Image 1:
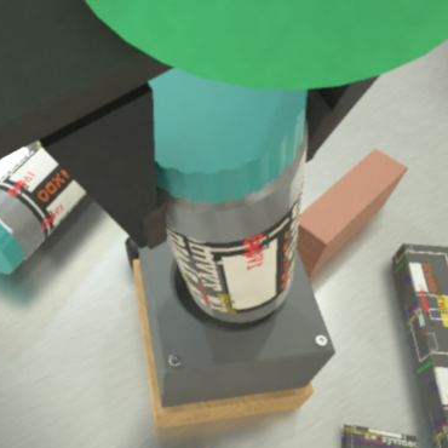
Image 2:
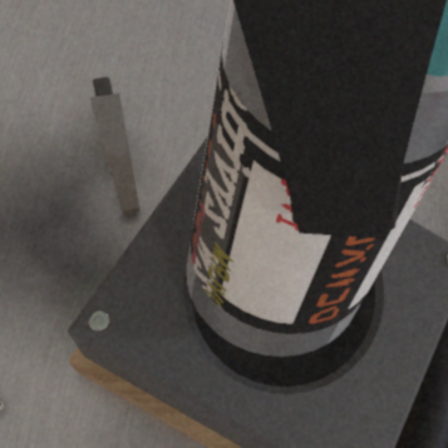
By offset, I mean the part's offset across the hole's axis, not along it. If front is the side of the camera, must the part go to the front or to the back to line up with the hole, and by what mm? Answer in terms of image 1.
To the back, 3 mm.

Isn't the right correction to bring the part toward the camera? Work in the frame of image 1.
No

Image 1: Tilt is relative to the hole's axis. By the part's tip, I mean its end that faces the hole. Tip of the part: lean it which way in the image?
Left

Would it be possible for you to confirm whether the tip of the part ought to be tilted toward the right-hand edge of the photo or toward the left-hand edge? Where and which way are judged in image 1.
It ought to be tilted toward the left-hand edge.

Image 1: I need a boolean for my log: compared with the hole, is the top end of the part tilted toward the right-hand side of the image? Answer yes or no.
no

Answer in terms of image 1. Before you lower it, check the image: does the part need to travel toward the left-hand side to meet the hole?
Yes

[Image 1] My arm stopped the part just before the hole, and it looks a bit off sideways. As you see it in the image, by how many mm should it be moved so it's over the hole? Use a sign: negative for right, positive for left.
+4 mm

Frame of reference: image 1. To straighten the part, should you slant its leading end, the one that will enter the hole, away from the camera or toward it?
toward
